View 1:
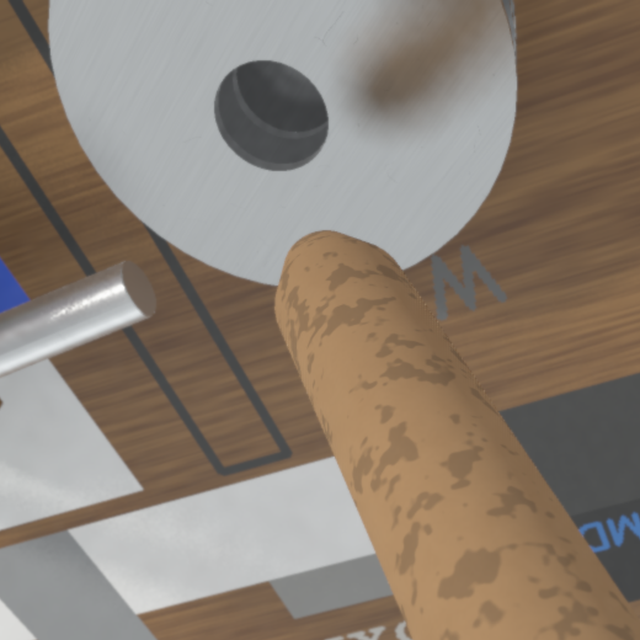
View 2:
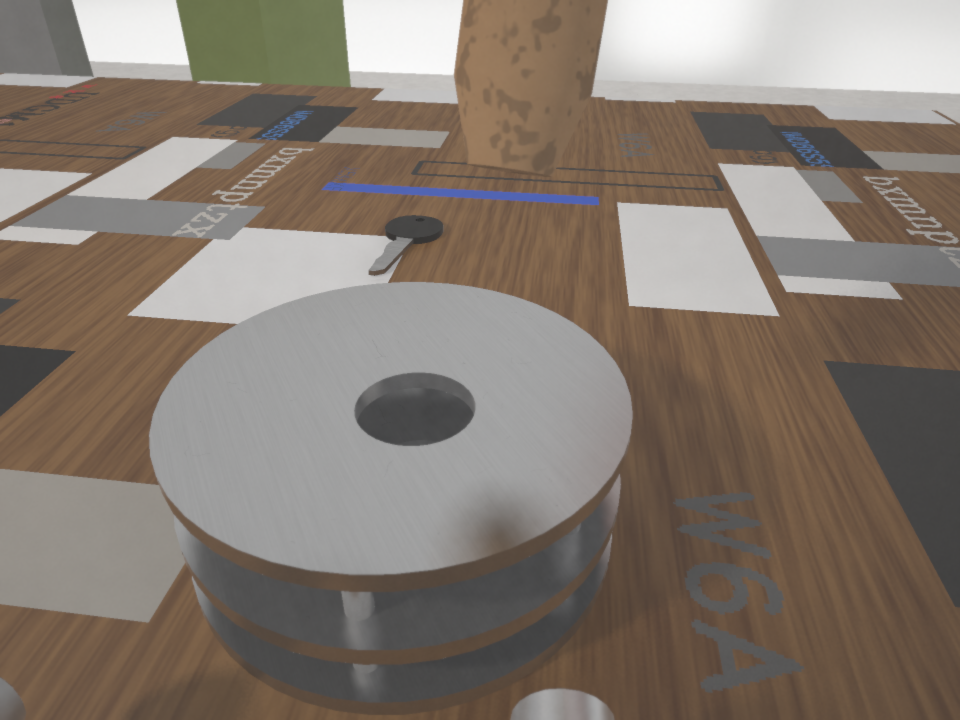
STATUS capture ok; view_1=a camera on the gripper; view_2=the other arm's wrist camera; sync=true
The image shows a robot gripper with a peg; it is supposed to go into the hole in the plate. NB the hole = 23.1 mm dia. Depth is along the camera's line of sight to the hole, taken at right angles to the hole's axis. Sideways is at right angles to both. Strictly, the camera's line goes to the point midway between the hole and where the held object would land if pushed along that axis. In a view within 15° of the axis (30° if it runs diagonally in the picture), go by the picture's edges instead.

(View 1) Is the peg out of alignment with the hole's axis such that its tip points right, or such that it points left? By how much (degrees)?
Left, 18°
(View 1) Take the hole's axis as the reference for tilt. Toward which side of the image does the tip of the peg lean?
Left
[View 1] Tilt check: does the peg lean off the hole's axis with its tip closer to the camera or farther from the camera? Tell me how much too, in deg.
Farther, 11°
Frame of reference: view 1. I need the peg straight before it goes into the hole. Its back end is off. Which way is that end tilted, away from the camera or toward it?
Toward the camera.
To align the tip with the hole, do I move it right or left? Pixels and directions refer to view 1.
Left
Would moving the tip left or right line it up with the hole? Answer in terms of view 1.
Left
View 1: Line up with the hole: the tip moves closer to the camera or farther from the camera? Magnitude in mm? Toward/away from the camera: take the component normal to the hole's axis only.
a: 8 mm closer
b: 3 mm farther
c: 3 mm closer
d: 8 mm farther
c
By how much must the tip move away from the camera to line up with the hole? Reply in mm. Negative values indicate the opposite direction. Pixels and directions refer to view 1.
-3
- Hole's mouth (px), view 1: (271, 117)
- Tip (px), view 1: (324, 268)
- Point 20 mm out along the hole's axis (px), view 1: (252, 156)
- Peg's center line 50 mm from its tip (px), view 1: (405, 416)
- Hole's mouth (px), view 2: (415, 406)
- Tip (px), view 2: (509, 170)
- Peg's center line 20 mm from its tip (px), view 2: (528, 42)
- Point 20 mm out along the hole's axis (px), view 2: (410, 315)
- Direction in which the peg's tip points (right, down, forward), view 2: [-0.14, 0.96, 0.23]
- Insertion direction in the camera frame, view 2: [-0.01, 0.83, 0.55]
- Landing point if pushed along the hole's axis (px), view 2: (502, 380)
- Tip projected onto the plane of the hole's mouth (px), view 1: (352, 170)
